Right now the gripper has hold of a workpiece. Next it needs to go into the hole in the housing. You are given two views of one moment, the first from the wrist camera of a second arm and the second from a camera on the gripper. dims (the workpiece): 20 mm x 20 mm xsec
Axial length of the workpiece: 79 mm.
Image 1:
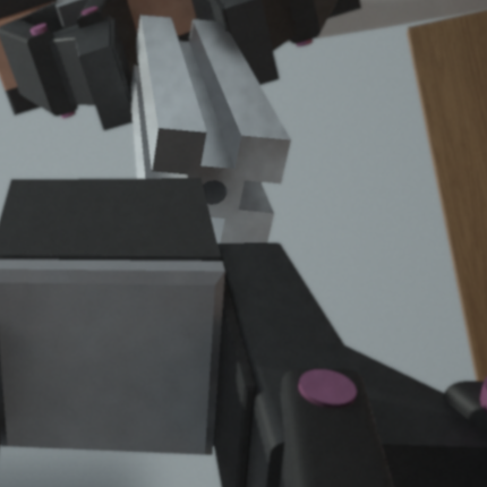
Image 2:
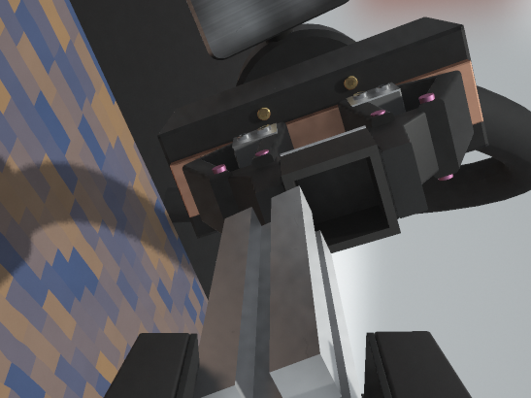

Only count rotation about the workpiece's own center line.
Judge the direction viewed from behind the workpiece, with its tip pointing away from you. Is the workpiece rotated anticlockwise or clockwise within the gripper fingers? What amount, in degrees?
Anticlockwise, 23°
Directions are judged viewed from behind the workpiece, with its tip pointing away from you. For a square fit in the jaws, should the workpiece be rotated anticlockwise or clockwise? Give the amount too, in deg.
Clockwise, 23°
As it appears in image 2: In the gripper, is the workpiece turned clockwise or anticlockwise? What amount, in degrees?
Anticlockwise, 23°
